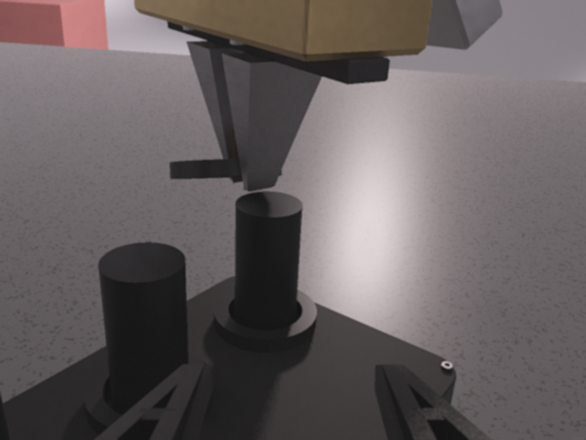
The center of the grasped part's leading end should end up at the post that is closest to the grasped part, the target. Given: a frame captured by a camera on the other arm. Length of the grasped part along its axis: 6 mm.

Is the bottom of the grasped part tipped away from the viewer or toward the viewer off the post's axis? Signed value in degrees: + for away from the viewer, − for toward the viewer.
-20
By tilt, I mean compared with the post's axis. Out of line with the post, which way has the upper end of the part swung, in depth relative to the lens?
Away from the lens
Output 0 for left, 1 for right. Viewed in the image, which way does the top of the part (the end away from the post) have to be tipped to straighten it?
1
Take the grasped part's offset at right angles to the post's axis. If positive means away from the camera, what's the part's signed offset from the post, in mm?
+7 mm
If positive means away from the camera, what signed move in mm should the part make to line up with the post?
-7 mm
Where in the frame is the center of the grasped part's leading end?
(226, 177)
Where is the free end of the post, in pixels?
(269, 203)
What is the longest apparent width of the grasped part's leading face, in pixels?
111
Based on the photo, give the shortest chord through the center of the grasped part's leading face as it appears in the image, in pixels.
2
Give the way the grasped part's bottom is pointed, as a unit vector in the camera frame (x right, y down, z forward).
[0.03, 1.00, 0.07]
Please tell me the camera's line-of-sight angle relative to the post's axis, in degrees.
67
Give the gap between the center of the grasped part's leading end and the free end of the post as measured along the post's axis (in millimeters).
8
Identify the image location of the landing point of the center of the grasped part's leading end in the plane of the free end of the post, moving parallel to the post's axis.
(226, 195)
